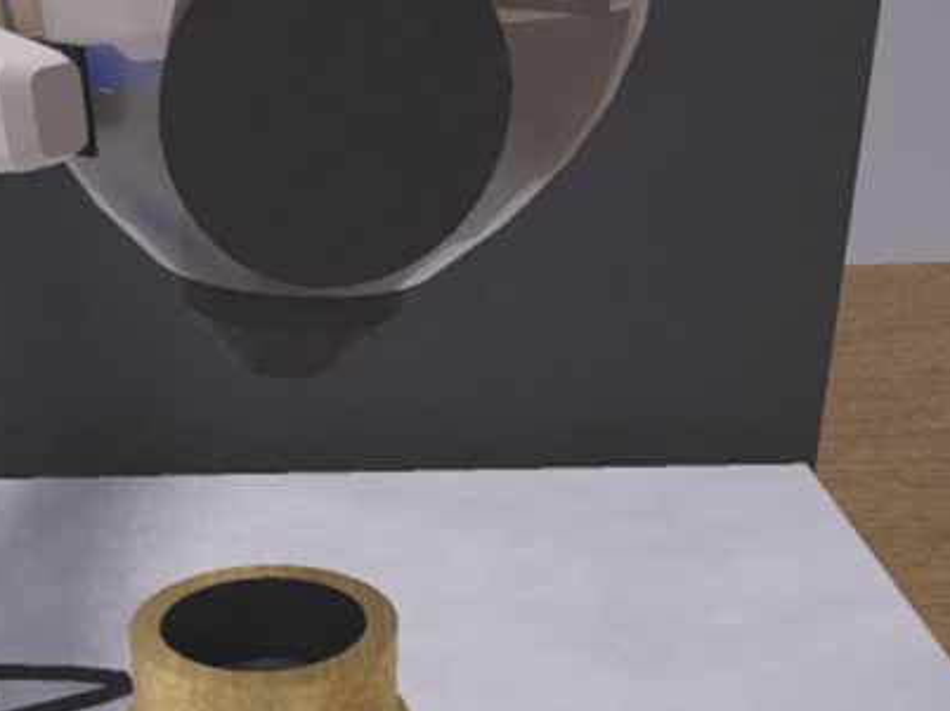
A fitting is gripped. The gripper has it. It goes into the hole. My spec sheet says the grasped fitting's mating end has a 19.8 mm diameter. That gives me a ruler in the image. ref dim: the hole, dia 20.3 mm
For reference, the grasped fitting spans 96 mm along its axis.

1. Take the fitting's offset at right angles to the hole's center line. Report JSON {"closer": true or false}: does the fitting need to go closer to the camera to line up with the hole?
{"closer": true}
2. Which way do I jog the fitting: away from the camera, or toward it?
toward
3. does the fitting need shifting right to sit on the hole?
no
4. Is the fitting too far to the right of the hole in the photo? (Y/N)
Y
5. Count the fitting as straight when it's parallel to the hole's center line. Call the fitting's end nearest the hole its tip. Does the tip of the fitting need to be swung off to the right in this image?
Yes.
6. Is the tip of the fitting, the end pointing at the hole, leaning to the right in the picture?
No
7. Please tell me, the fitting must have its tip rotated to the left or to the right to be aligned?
To the right.
